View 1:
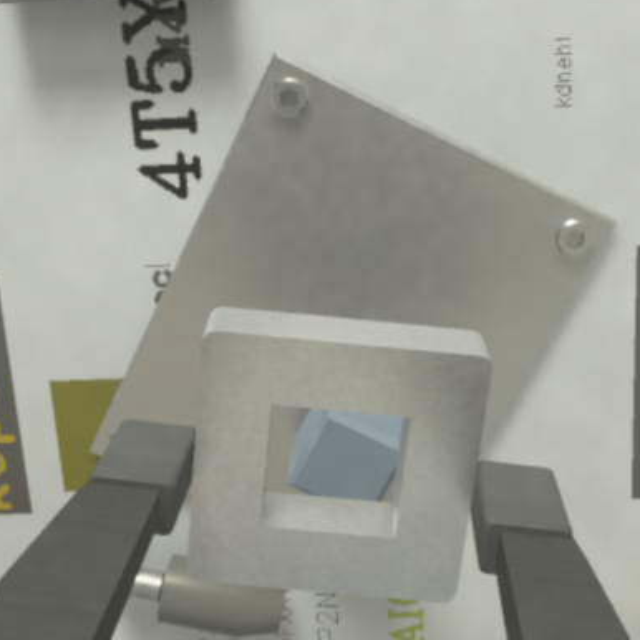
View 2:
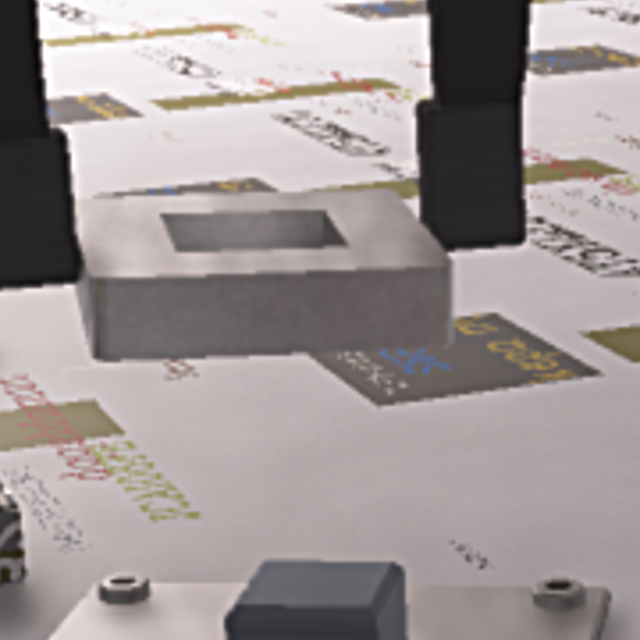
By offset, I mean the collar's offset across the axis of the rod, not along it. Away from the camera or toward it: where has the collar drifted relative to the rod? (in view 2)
Away from it

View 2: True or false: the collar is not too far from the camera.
False

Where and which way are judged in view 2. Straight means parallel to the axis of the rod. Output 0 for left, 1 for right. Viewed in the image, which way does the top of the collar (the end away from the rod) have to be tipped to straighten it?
0

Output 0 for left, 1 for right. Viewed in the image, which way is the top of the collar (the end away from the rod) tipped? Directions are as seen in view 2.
1

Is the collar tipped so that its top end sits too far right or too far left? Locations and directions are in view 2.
right

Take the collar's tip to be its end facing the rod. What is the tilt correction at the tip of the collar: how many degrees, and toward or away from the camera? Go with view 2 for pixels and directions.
2° toward the camera

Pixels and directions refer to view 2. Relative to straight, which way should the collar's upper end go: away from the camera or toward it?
Its upper end should go away from the camera.

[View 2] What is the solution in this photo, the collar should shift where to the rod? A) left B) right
B

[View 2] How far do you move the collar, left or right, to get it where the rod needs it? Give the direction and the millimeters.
4.5 mm right

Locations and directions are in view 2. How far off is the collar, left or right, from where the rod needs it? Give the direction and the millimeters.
4.5 mm left
